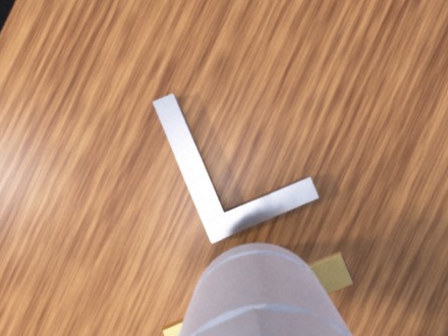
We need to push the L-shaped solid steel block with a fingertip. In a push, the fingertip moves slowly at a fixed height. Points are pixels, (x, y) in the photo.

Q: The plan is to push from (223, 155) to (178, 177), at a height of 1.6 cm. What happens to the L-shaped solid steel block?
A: It slides, and turns counterclockwise by about 20° (seen from above).
